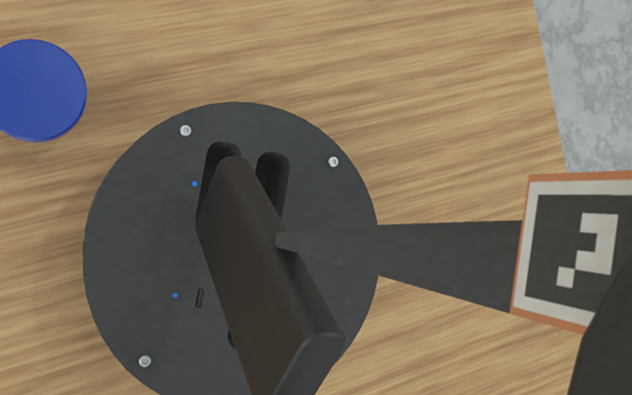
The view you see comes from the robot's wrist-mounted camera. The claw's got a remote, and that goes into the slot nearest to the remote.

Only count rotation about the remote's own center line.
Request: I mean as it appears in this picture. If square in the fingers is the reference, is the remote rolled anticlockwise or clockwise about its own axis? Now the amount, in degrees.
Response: 3° anticlockwise
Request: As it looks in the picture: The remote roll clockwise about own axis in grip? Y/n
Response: No
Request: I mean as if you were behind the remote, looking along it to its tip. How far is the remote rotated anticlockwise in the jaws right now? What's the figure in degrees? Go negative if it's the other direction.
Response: 3
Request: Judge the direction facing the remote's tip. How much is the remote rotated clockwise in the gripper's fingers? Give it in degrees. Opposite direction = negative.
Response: 3
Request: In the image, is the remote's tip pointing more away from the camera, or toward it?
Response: Away
